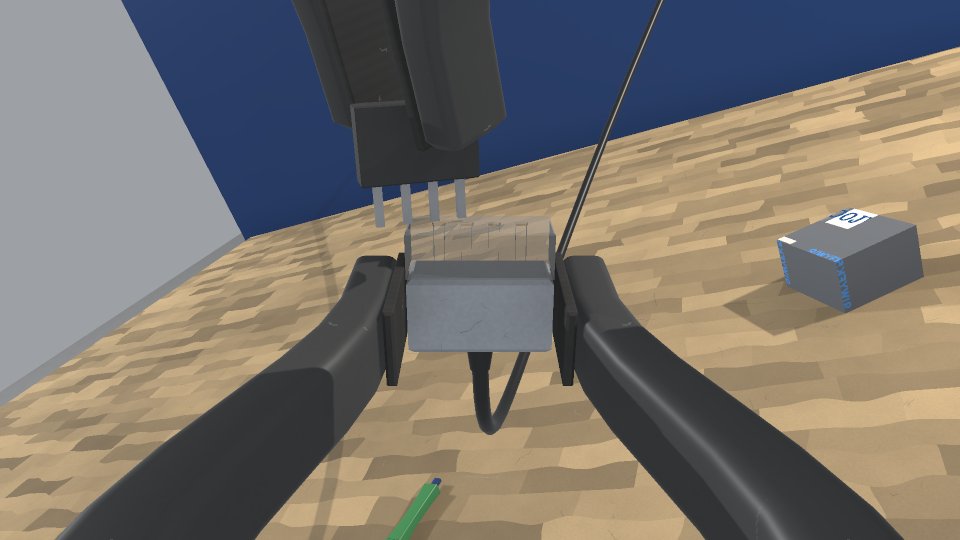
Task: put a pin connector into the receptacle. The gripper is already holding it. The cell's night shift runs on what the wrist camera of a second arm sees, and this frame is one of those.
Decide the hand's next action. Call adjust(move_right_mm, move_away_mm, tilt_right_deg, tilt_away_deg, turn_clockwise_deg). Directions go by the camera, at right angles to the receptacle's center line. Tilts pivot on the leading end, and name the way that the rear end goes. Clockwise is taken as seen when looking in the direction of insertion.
adjust(10.8, -0.4, 2, -1, 16)
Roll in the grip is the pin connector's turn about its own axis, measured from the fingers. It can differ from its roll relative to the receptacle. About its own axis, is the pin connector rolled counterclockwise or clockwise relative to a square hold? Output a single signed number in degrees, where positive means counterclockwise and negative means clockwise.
-31
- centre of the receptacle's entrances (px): (480,223)
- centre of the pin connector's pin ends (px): (421,221)
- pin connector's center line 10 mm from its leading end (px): (417,168)
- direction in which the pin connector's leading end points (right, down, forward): [0.04, 0.94, 0.33]
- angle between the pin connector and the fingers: 17°
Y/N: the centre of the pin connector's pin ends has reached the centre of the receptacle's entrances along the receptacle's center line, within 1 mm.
yes
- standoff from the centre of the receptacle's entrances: 0 mm
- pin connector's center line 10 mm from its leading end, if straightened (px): (419,168)
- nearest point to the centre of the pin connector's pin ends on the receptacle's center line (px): (480,221)
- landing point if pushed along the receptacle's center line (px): (421,224)
